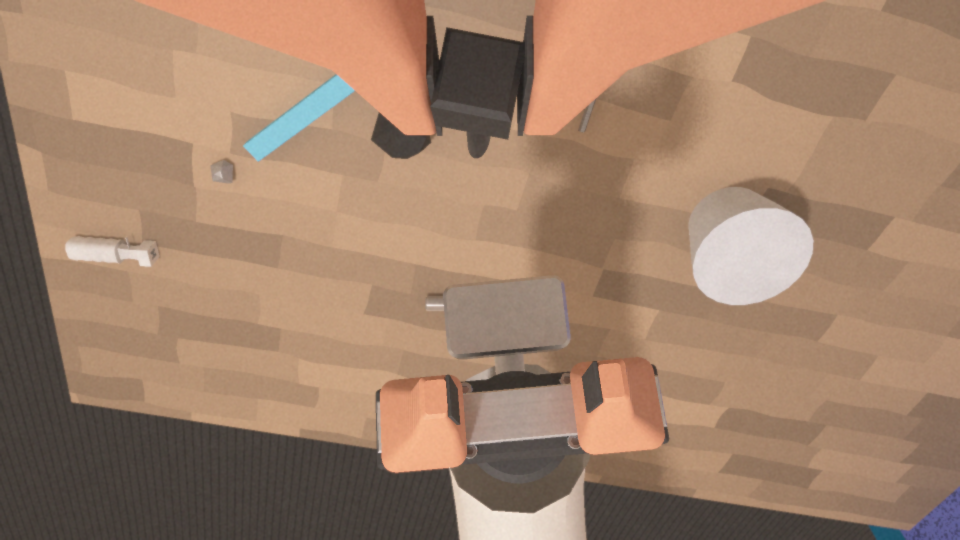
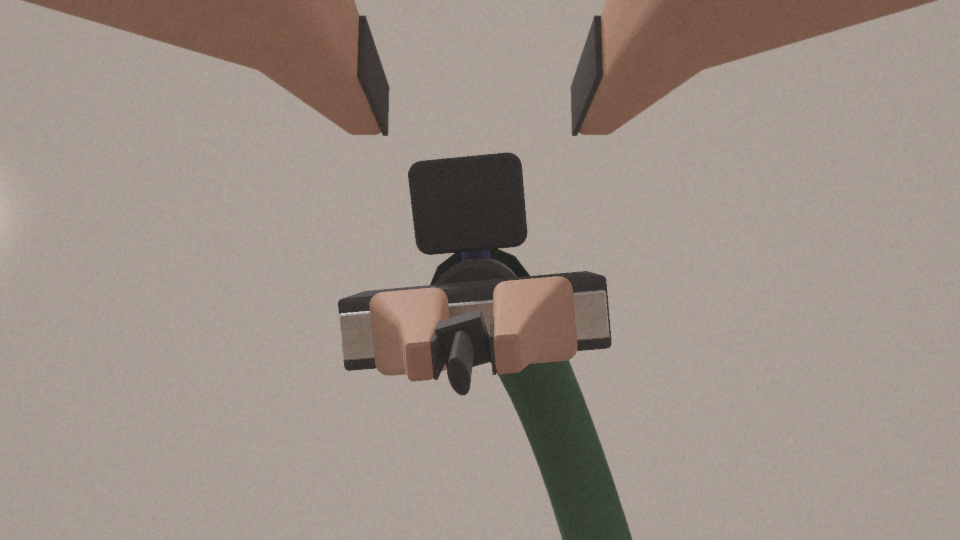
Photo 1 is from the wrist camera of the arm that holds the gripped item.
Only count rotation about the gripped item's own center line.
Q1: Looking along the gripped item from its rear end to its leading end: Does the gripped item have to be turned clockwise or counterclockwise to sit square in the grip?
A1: Counterclockwise
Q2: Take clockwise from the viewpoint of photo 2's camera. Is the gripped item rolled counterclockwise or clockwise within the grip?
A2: Counterclockwise
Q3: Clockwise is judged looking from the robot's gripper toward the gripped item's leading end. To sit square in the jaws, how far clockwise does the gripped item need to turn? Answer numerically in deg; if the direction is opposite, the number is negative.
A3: -11
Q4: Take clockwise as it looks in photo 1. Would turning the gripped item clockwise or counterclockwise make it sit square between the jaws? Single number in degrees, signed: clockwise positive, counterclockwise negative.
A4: -11
